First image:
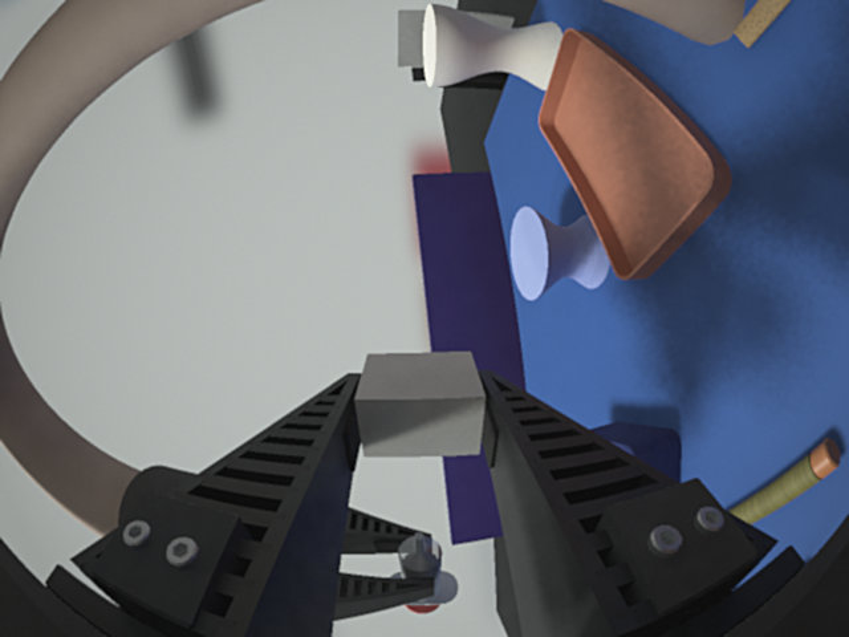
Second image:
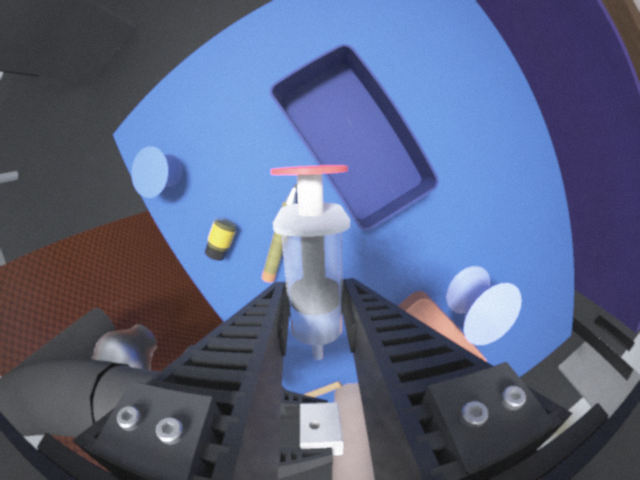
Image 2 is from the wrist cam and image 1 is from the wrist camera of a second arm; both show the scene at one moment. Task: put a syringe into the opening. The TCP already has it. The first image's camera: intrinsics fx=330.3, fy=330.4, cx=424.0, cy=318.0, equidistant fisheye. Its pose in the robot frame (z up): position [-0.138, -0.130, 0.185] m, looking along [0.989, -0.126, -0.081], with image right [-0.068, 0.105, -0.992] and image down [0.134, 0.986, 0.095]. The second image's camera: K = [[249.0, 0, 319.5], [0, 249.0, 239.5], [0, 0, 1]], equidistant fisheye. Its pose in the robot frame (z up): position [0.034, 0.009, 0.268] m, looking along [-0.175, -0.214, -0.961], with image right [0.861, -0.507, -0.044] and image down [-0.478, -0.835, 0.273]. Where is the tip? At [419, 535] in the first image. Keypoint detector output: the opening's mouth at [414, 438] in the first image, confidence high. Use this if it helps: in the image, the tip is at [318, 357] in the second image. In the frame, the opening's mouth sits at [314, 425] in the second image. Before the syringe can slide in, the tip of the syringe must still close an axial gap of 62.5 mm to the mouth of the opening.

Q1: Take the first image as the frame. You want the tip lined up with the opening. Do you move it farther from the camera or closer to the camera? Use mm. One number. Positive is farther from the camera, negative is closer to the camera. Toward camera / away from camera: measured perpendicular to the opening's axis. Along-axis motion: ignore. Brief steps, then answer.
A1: The first image: tip at [419, 535], opening at [414, 438]
The second image: tip at [318, 357], opening at [314, 425]
Let g be the gap along the axis, d the offset away from the first image's camera, and s the offset to the right in the first image
s ≈ 0.1 mm
In the first image it looks 43.4 mm out along the axis: 0.74 g - 0.67 d = 43.4
In the second image it looks 4.7 mm across the axis (right is positive): 1.0 d + 0.08 s = 4.7
Solving: g = 62.9 mm, d = 4.7 mm
Answer: -4.7
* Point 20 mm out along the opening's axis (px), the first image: [416, 482]
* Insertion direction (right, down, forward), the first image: [-0.01, -0.93, -0.36]
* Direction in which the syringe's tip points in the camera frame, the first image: [-0.01, -0.93, -0.36]
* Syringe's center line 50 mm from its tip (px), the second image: [312, 250]
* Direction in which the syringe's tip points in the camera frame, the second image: [0.03, 0.95, 0.32]
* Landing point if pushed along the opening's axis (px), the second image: [322, 424]
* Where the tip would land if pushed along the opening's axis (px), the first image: [414, 428]
